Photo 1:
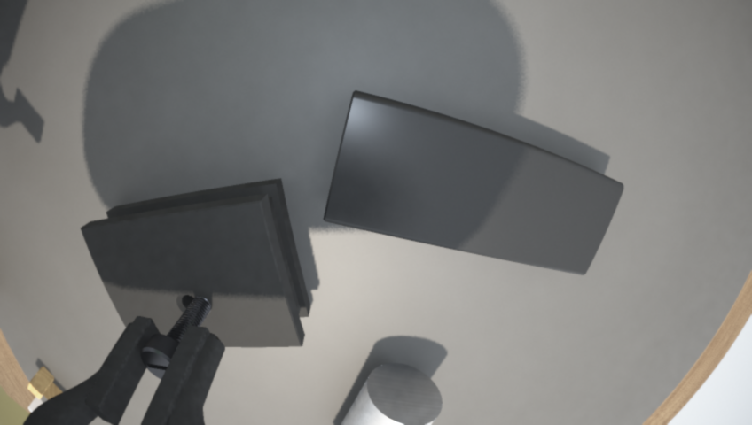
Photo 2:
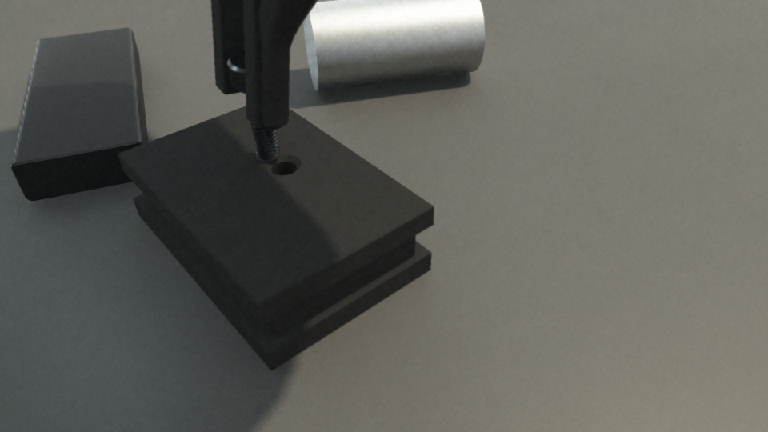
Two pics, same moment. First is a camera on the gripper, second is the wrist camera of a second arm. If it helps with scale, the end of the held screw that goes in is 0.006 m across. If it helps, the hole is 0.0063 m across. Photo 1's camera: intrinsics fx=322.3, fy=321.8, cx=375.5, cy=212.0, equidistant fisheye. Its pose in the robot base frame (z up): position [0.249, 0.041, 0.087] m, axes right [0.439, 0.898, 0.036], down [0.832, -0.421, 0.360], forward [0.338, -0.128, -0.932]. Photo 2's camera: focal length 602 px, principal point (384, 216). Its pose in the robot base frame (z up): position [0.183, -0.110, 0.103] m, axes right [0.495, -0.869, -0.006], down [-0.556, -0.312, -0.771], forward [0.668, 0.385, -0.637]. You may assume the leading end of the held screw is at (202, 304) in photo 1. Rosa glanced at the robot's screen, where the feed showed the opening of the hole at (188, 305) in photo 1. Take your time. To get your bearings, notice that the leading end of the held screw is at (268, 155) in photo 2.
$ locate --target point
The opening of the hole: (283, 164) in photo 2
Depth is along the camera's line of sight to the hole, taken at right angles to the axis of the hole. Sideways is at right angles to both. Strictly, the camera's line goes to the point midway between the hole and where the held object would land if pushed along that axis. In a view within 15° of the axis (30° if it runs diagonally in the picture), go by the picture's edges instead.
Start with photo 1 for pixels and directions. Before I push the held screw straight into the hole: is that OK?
Not yet. Shift the held screw 3 mm left and 5 mm farther from the camera. Then slide it straight in.

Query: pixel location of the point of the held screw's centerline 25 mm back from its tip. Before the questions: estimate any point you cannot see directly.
(160, 364)

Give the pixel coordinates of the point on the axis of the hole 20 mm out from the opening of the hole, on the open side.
(158, 351)

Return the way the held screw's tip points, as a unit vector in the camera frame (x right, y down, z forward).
[0.00, -0.35, 0.94]

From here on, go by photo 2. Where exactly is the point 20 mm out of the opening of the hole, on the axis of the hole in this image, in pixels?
(273, 89)

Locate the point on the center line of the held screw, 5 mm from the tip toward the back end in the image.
(265, 138)

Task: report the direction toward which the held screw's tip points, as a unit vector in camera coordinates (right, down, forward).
[-0.01, 0.75, 0.66]

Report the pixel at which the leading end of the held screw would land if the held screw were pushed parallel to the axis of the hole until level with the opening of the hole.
(268, 156)

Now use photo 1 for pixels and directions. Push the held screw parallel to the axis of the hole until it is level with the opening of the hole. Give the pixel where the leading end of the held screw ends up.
(203, 303)
